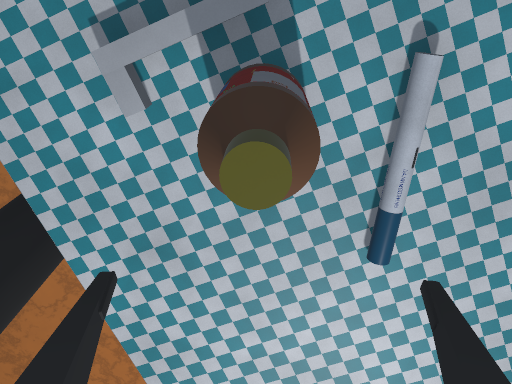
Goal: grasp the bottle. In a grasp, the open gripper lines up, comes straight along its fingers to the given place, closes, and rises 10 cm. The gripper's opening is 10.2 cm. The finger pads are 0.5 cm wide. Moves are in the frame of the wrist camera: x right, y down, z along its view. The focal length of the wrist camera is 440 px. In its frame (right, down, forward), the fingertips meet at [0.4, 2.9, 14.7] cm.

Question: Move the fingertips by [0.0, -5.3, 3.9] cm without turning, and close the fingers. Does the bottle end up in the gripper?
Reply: Yes.

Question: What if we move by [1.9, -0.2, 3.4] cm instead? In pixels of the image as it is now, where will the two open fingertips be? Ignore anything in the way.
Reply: [188, 254] and [436, 261]

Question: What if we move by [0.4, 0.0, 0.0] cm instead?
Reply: [129, 274] and [434, 283]
